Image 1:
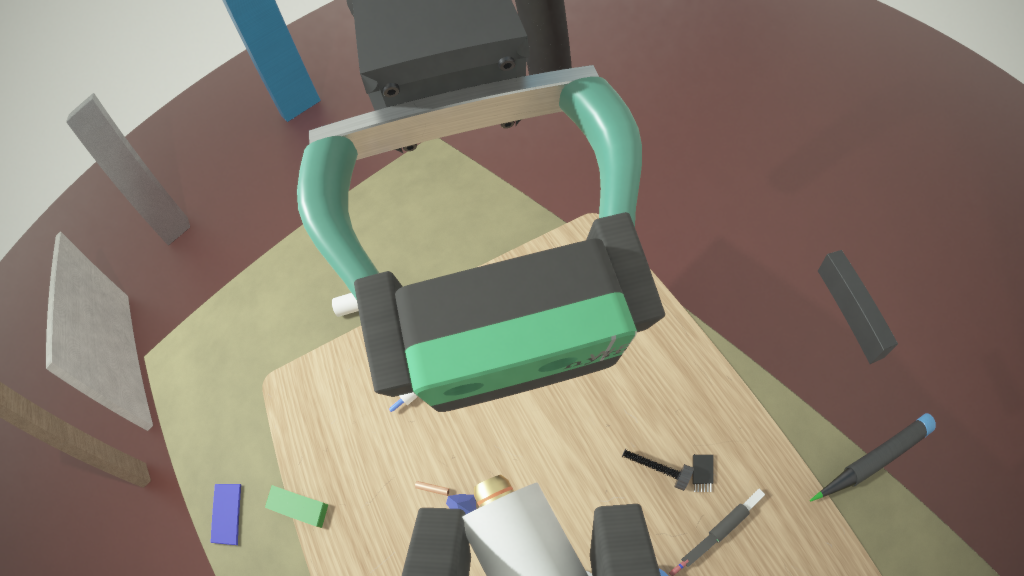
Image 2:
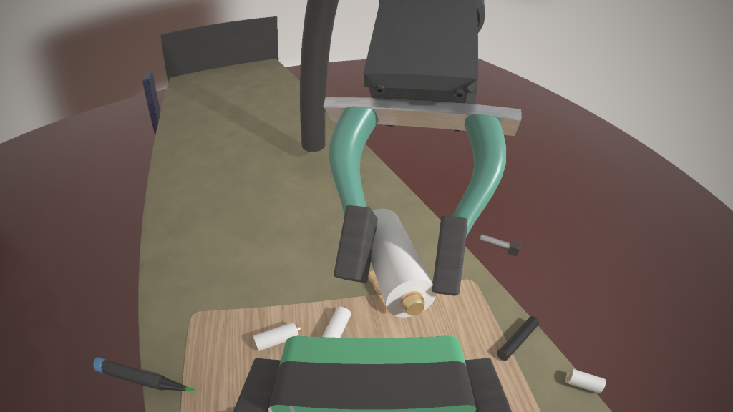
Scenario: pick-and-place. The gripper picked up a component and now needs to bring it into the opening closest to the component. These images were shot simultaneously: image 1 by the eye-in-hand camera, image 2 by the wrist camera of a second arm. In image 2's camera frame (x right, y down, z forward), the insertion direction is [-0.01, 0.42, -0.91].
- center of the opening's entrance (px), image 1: (463, 389)
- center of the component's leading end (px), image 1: (487, 481)
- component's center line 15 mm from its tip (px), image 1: (517, 539)
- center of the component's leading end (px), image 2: (415, 309)
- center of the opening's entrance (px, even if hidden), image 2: (422, 356)
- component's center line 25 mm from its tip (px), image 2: (397, 266)
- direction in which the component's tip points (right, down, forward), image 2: [0.19, 0.48, -0.85]
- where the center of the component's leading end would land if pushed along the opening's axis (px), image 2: (422, 356)
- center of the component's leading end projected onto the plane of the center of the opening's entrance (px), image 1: (464, 389)
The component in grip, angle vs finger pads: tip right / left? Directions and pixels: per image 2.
right
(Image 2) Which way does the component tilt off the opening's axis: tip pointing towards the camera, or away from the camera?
away
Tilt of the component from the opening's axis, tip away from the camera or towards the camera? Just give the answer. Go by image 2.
away
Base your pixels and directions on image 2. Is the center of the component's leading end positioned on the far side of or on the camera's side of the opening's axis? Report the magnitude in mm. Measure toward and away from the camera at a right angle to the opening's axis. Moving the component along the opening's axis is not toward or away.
0.2 mm to the camera's side
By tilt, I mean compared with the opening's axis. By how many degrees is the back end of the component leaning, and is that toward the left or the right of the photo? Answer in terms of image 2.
11°, toward the left.
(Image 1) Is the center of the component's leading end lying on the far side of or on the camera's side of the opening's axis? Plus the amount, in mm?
0.1 mm to the camera's side
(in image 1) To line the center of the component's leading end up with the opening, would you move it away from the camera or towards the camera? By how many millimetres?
0.1 mm away
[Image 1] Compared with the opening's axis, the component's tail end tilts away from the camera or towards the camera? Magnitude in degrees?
5° towards
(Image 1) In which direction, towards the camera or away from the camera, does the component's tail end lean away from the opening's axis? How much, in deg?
5° towards
